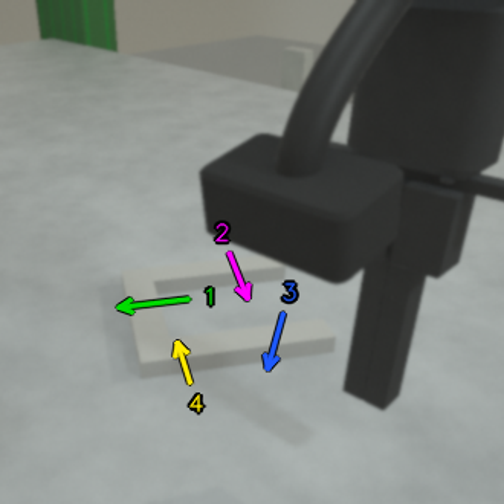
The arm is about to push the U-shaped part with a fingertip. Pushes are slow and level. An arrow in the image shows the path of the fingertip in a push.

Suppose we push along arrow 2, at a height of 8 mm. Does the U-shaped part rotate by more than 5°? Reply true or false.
true
